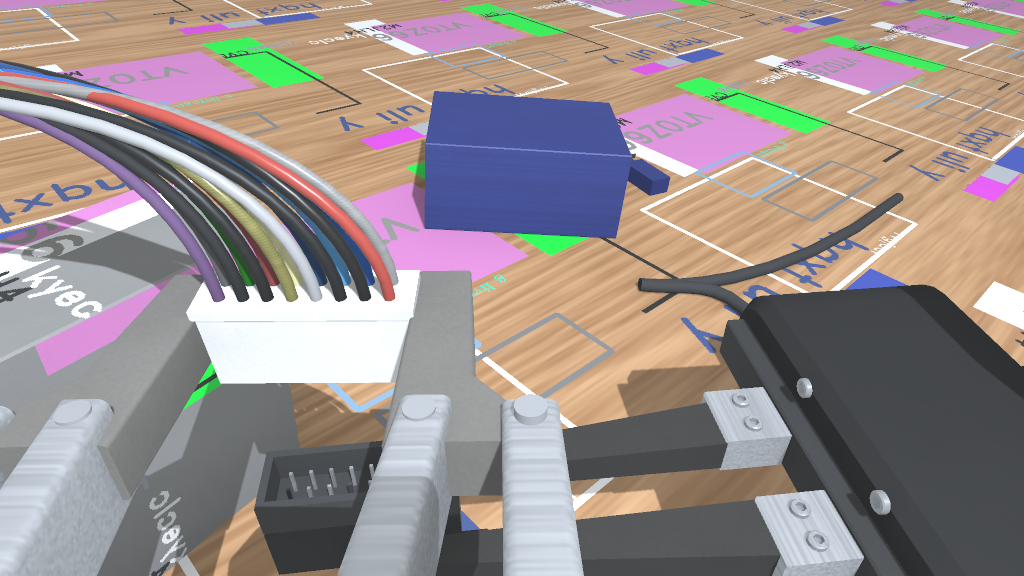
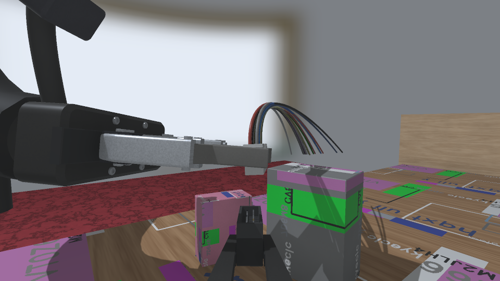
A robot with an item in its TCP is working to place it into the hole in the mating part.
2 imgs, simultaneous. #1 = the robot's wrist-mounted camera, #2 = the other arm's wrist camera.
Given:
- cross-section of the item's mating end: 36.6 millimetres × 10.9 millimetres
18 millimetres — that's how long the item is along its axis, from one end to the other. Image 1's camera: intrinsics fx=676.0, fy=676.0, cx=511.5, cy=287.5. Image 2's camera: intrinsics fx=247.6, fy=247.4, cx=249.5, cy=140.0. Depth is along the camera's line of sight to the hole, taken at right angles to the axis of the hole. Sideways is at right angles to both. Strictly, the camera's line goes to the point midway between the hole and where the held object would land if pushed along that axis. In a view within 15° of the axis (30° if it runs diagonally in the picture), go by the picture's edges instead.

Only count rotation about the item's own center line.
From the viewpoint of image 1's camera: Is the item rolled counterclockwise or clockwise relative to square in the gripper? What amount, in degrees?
0 deg
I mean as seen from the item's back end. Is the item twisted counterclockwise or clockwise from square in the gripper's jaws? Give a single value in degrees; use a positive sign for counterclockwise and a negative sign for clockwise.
0
